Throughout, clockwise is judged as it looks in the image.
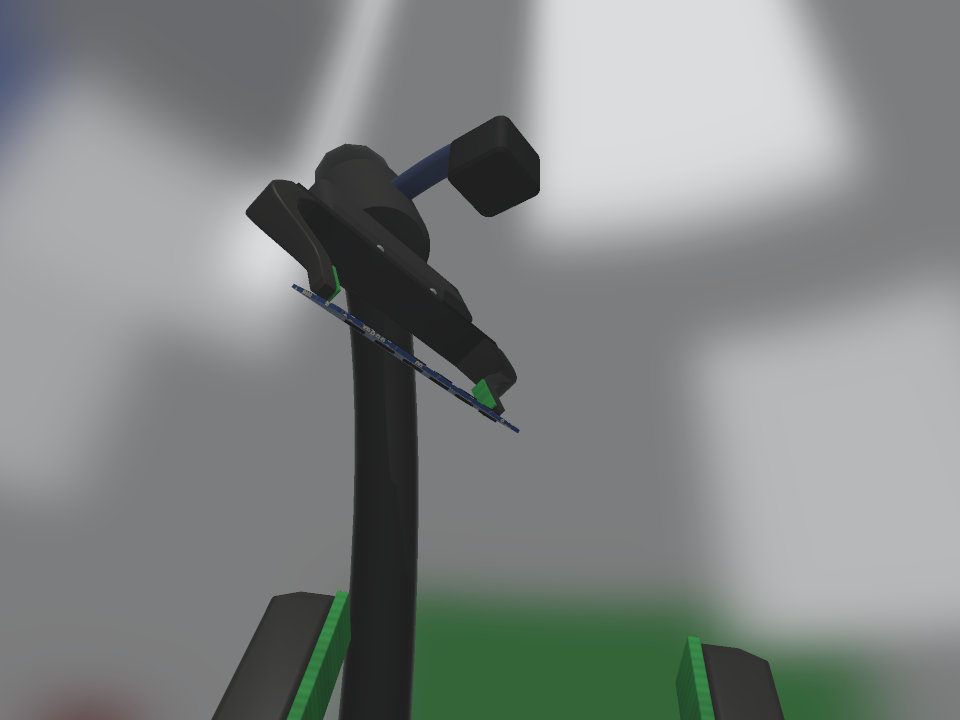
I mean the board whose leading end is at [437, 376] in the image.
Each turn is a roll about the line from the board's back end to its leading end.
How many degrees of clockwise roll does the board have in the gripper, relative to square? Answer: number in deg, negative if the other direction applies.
-1
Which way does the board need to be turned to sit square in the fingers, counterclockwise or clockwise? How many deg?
1 deg clockwise
